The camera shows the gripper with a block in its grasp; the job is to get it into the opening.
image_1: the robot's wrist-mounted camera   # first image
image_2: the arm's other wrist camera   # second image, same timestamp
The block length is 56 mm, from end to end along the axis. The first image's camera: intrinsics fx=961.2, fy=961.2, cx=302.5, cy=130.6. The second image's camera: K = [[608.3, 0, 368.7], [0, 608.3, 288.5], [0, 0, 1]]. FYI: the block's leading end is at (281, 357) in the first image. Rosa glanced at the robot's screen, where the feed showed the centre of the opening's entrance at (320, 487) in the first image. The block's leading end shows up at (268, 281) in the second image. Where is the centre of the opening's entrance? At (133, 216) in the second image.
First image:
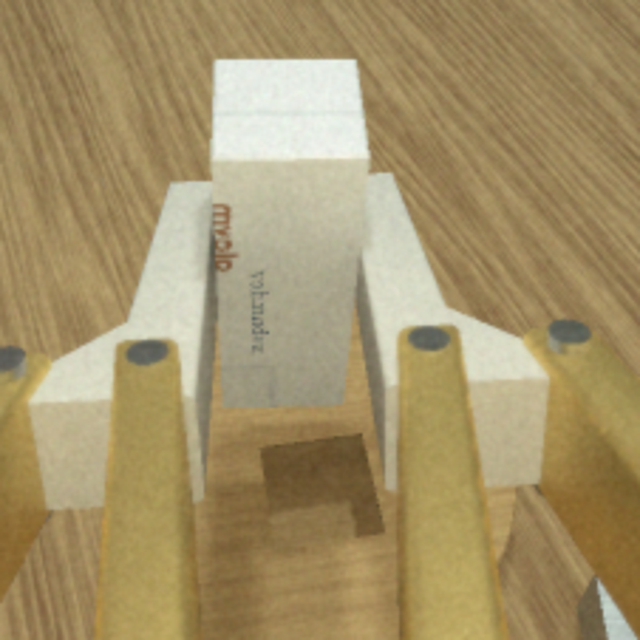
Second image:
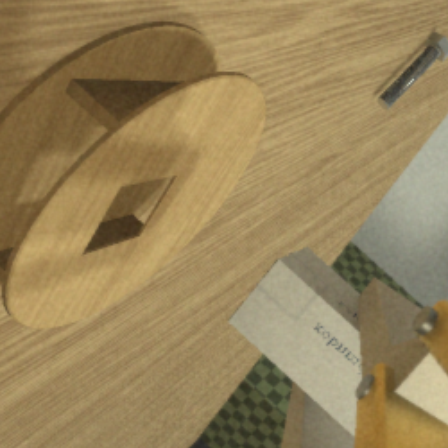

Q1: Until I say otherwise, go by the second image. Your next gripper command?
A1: Twist the block 7 deg counterclockwise, as seen from its rear end. Move the block 10 mm down in the image and 3 mm closer to the camera. Then push it straight in.
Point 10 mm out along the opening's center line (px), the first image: (323, 459)
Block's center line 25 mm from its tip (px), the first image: (283, 260)
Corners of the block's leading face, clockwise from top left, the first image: (226, 313), (331, 311), (339, 404), (225, 407)
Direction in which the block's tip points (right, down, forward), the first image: [-0.03, 0.74, 0.68]
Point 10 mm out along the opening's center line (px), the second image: (165, 245)
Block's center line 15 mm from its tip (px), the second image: (315, 324)
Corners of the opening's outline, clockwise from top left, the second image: (123, 189), (179, 177), (142, 237), (84, 257)
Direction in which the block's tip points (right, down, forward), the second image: [-0.74, -0.67, 0.03]
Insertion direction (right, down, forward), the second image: [-0.74, -0.67, 0.03]
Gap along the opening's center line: 32 mm
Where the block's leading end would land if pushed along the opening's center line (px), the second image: (166, 189)
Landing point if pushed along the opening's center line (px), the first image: (278, 455)
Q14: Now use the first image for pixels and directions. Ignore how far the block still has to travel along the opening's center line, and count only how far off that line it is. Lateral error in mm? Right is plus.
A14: -8 mm
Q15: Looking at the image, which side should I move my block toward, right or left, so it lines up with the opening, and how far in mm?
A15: Right, 8 mm
